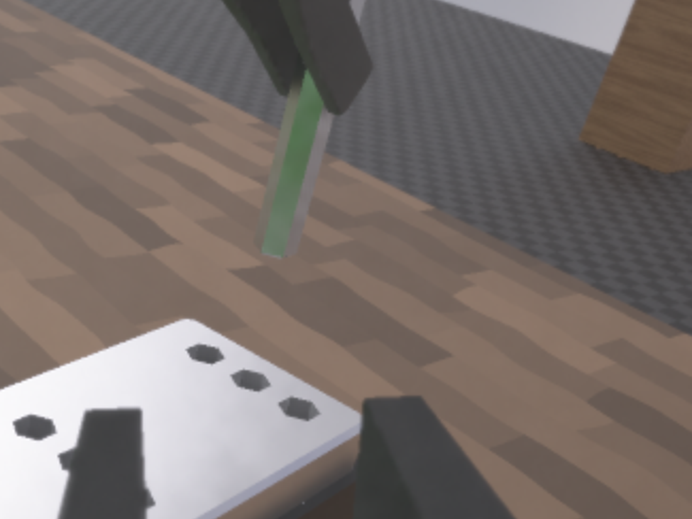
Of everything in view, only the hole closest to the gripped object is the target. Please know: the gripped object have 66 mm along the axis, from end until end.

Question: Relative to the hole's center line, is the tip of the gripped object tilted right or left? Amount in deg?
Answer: 1 degree left
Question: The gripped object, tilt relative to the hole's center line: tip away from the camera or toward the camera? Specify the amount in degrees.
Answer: 2 degrees toward
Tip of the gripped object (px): (274, 250)
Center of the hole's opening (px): (250, 380)
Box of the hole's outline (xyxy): [230, 369, 270, 391]
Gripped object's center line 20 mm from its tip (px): (300, 146)
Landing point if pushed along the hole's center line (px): (244, 378)
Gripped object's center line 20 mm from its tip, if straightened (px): (298, 146)
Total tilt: 2 degrees
